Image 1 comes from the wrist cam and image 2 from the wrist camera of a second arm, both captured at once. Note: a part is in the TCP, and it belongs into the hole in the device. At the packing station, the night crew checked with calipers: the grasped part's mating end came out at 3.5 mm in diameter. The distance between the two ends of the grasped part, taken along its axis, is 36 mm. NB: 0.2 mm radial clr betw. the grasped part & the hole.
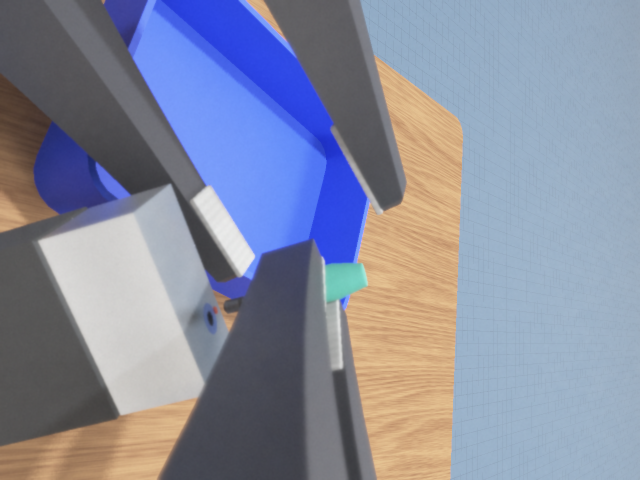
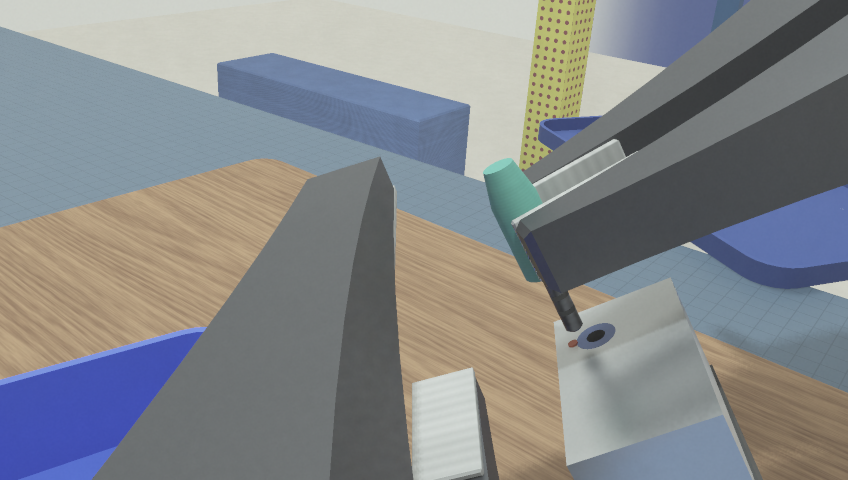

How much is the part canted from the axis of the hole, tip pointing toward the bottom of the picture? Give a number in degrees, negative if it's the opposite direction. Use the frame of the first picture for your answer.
-1
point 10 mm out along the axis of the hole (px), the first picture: (247, 308)
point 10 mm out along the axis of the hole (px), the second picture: (575, 295)

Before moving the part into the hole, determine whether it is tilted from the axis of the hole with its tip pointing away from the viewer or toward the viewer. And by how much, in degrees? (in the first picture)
away, 1 degree
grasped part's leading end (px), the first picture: (225, 307)
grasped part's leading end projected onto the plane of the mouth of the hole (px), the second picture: (582, 343)
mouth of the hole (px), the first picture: (210, 318)
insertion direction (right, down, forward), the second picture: [0.46, 0.82, 0.33]
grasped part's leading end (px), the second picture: (575, 328)
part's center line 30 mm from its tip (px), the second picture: (512, 196)

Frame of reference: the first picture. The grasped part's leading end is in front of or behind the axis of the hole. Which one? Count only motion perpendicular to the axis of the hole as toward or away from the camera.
behind

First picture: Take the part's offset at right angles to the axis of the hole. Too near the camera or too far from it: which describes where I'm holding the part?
Too far from it.
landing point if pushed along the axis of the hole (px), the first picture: (211, 311)

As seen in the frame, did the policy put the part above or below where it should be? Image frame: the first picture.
Above

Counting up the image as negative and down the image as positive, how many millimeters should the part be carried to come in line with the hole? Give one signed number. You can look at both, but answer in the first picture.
+1.7 mm
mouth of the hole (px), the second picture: (595, 336)

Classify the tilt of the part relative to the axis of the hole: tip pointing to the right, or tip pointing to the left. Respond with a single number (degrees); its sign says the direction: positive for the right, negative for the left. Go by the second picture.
-1
